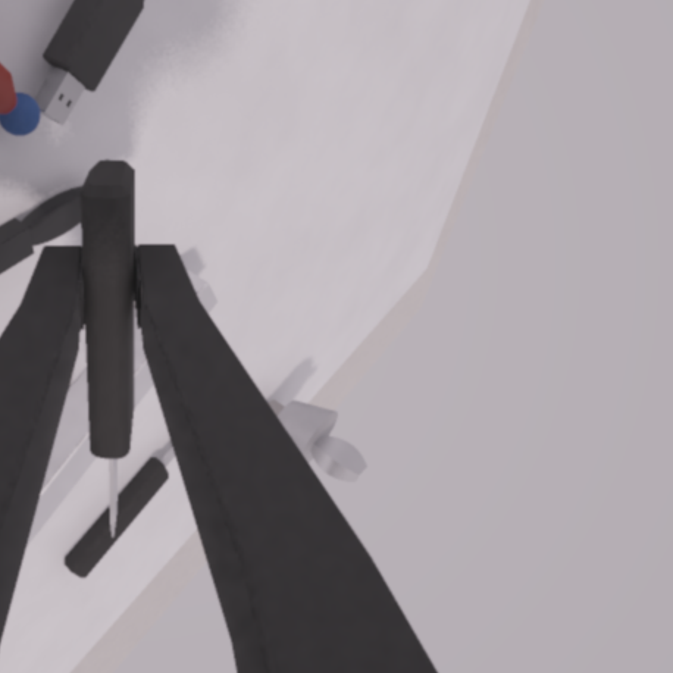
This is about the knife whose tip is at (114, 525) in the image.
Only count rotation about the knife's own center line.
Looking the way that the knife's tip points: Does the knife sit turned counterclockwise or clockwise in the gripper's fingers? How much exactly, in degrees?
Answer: clockwise, 6°
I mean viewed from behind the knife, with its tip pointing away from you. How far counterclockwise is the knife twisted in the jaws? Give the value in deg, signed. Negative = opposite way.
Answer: -6
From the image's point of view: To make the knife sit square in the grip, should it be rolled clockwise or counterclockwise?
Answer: counterclockwise
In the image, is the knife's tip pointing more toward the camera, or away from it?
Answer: away
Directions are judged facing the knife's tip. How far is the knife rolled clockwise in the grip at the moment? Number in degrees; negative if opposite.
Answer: -6
